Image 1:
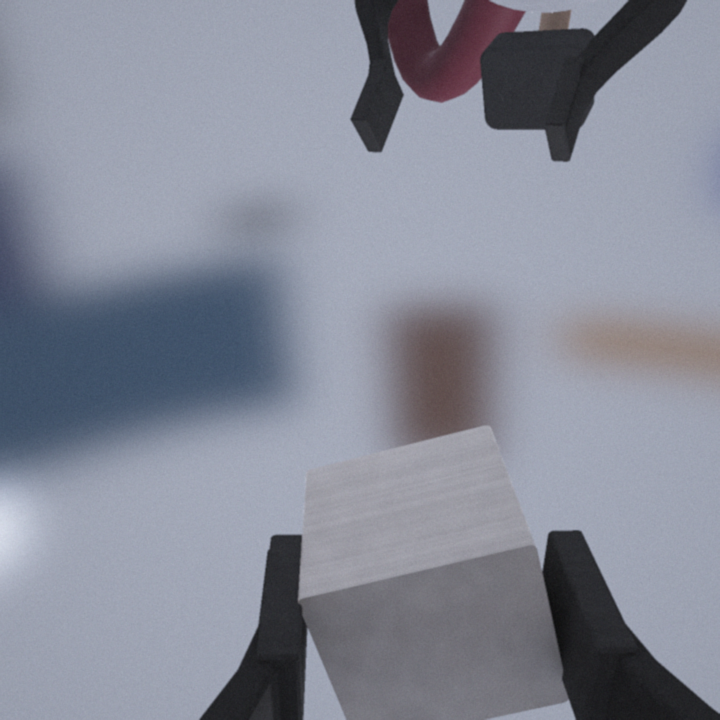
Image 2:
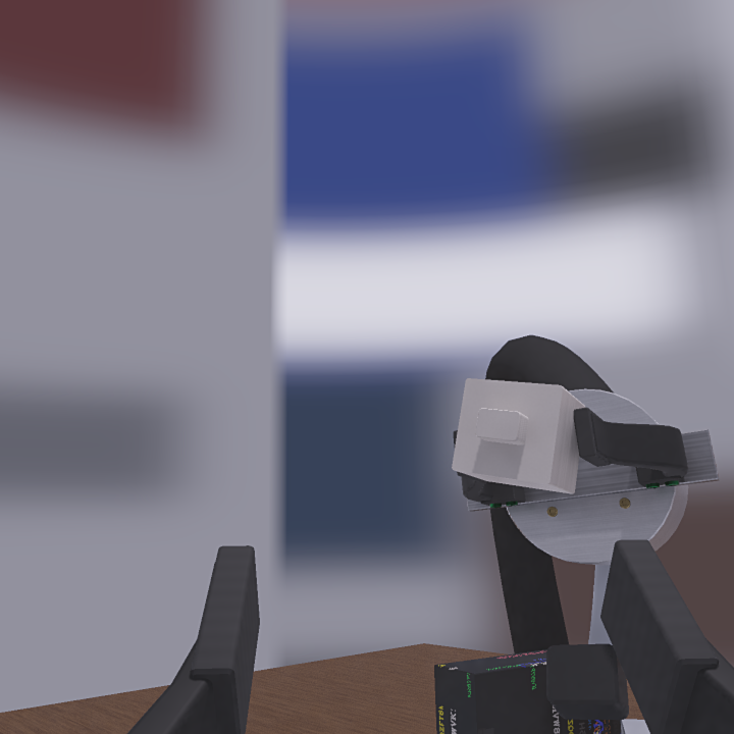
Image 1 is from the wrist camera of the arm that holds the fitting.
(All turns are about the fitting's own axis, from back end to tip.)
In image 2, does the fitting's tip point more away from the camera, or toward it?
toward
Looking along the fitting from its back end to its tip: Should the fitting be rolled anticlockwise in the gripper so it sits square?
no
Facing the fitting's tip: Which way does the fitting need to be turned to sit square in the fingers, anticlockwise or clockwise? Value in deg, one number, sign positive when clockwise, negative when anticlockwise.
-16
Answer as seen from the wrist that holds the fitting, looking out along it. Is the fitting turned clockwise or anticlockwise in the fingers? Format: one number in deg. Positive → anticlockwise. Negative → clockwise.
16
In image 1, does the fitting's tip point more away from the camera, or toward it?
away
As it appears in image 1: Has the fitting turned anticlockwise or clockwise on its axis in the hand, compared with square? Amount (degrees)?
16° anticlockwise
